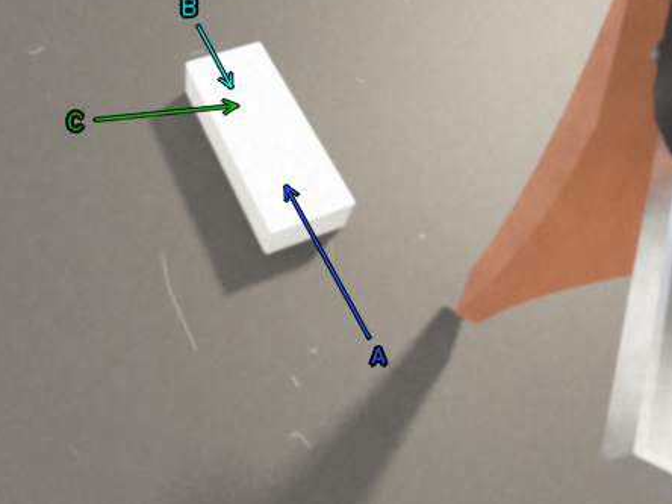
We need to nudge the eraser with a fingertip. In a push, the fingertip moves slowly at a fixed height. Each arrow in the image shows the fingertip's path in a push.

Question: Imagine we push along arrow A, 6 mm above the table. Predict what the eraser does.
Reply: It slides along with almost no turn.
